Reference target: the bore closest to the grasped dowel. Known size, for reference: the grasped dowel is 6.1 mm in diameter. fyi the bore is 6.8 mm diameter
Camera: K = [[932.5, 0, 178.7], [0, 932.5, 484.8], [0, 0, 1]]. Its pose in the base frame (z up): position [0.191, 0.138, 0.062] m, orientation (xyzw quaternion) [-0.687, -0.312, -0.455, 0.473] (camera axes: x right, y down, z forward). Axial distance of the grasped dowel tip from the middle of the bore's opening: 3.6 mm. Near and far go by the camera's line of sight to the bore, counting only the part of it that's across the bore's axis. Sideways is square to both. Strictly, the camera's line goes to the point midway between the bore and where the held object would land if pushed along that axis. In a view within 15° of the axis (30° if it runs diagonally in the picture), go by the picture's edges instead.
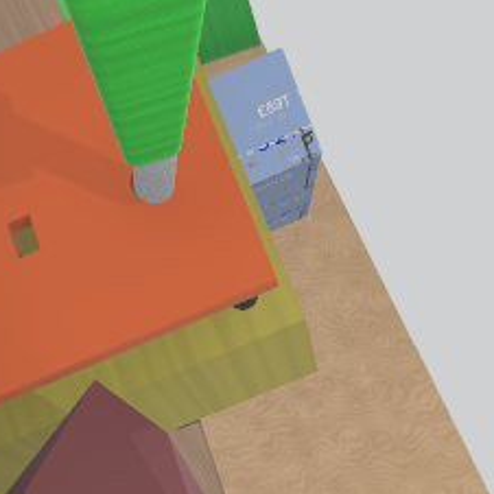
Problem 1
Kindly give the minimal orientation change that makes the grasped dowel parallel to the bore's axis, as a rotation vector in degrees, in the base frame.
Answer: [12, -8, -4]

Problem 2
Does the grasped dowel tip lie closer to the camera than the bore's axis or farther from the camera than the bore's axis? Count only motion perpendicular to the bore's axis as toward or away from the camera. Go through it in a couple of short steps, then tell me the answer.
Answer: Tip at (154, 186), bore at (149, 179)
Gap along the axis ≈ 3.6 mm
Pushed straight in, it lands at (159, 197)
Its miss has a component of 20.2 px closer to the camera
Scale that way ≈ 5.8 px/mm
Offset = 20.2 / 5.8 = 3.5 mm
=> Closer

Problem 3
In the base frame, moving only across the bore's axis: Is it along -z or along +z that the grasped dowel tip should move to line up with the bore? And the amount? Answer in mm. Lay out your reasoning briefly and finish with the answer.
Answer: Move right ≈ -0.1 mm, along [-0.07, 0.05, 1.00]
Move farther from the camera ≈ 3.5 mm, along [-0.84, 0.54, -0.09]
z: -0.1 × 1.0 + 3.5 × -0.09 = -0.4 mm
=> 0.4 mm -z

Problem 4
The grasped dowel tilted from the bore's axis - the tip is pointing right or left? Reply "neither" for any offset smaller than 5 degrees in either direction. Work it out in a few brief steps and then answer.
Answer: Tip at (154, 186)
10 mm back along its center line: (155, 150)
If it were straight, that would be at (137, 152)
The difference has a component of 17.5 px right
At about 7.2 px/mm, that's 17.5 / 7.2 = 2.4 mm
Its back end leans asin(2.4 / 10) = 14° that way, so its tip points left
=> Left

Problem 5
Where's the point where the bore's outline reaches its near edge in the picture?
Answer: (158, 197)

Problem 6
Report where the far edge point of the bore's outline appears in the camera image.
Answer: (141, 162)

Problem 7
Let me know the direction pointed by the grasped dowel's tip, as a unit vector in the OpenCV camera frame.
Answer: [-0.05, 0.19, 0.98]

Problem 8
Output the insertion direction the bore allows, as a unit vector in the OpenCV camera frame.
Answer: [0.21, 0.17, 0.96]
